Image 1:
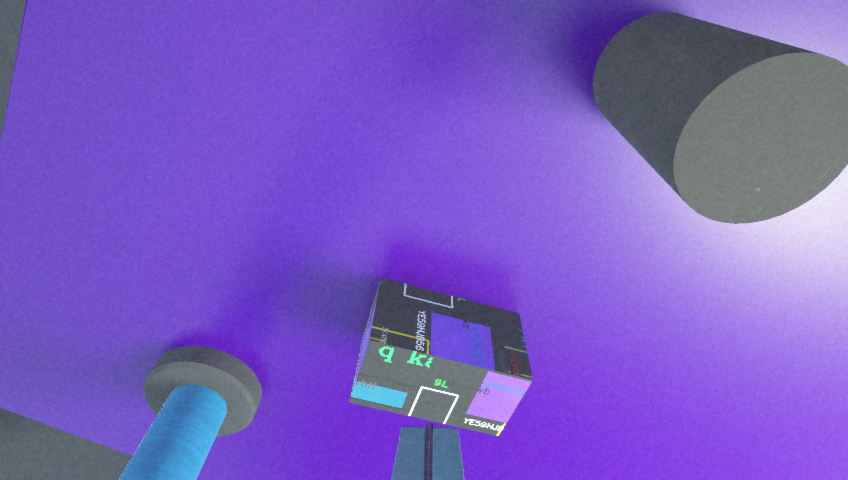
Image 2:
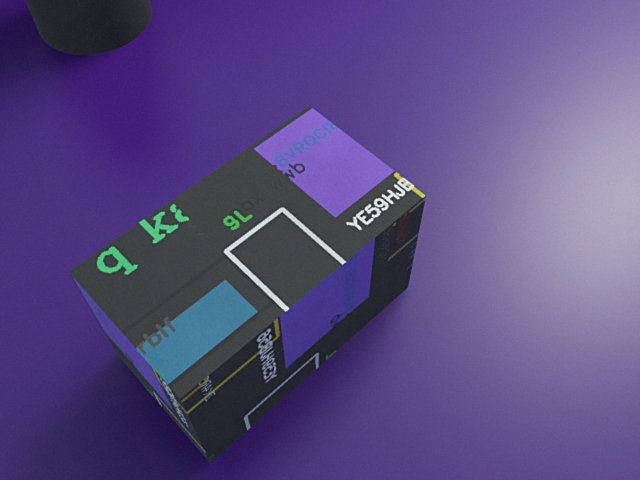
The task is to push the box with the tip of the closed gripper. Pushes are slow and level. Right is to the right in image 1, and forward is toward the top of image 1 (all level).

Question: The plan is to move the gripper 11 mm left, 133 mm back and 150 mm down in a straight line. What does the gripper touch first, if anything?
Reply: The box
